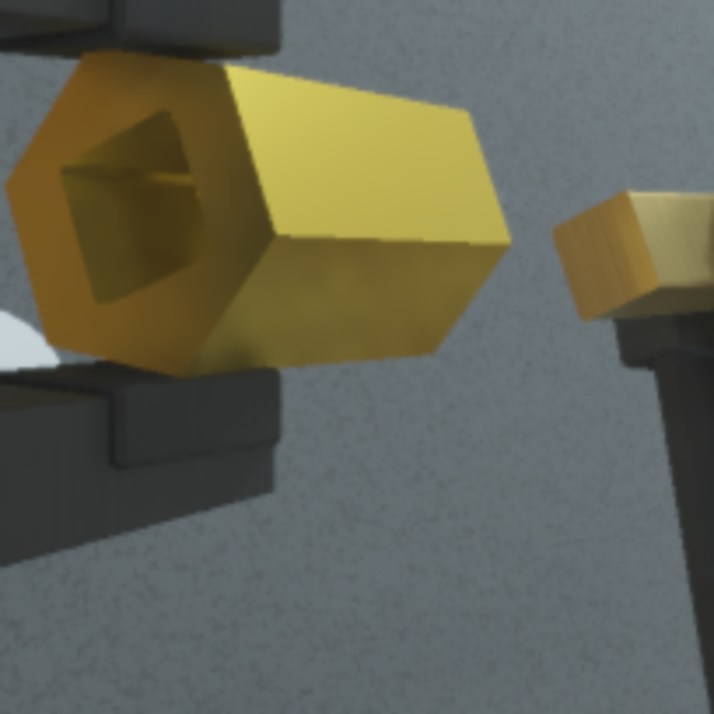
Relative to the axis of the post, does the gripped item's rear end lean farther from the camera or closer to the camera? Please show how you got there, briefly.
Leading end at (393, 223)
30 mm back along its center line: (197, 212)
If it were straight, that would be at (158, 221)
The difference has a component of 35.3 px closer to the camera
At about 7.57 px/mm, that's 35.3 / 7.57 = 4.7 mm
Its rear end leans asin(4.7 / 30) = 9° that way, so its leading end points farther from the camera
Final answer: Closer
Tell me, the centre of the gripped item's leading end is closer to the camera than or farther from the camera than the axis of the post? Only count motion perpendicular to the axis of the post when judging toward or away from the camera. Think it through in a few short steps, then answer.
Leading end at (393, 223), post at (604, 256)
Gap along the axis ≈ 32.1 mm
Pushed straight on, it lands at (572, 224)
Its miss has a component of 31.4 px farther from the camera
Scale that way ≈ 6.6 px/mm
Offset = 31.4 / 6.6 = 4.8 mm
Final answer: Farther
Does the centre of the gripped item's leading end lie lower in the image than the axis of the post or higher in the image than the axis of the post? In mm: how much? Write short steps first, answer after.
Leading end at (393, 223), post at (604, 256)
Gap along the axis ≈ 32.1 mm
Pushed straight on, it lands at (572, 224)
Its miss has a component of 32.6 px up in the image
Scale that way ≈ 8.11 px/mm
Offset = 32.6 / 8.11 = 4.0 mm
Final answer: Higher, 4.0 mm
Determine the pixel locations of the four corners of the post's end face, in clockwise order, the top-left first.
(549, 229), (627, 188), (661, 286), (581, 323)
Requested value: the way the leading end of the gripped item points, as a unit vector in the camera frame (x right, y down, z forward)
[0.39, 0.04, 0.92]
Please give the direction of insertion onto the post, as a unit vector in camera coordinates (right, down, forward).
[0.53, 0.01, 0.85]
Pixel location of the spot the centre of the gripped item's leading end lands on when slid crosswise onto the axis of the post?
(427, 261)
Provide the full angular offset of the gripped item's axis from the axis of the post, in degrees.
9°
